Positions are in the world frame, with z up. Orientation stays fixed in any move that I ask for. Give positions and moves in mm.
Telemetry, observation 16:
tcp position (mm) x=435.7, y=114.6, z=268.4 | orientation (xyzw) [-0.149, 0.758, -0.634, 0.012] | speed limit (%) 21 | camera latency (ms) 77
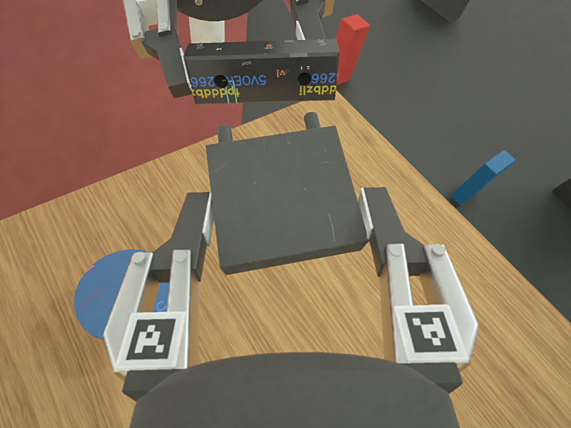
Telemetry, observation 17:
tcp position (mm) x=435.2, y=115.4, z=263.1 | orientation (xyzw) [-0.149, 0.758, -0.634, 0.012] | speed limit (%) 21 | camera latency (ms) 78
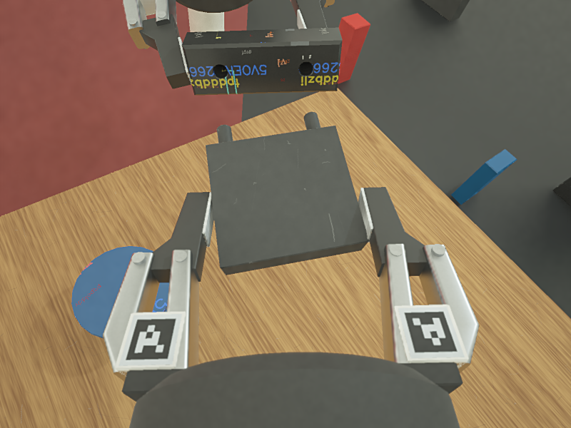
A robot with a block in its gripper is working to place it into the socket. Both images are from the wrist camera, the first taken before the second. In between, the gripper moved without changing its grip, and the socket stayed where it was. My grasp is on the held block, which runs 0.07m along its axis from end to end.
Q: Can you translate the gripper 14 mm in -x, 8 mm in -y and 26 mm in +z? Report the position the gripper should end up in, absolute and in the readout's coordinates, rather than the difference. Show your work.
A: Now at x=435.2, y=115.4, z=263.1
Move by x=-14.0, y=-8.0, z=26.0
x: 435.2 - 14.0 = 421.2
y: 115.4 - 8.0 = 107.4
z: 263.1 + 26.0 = 289.1
=> x=421.2, y=107.4, z=289.1
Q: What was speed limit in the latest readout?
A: 21%
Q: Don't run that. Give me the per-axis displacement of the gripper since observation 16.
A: x=-0.5, y=0.8, z=-5.3
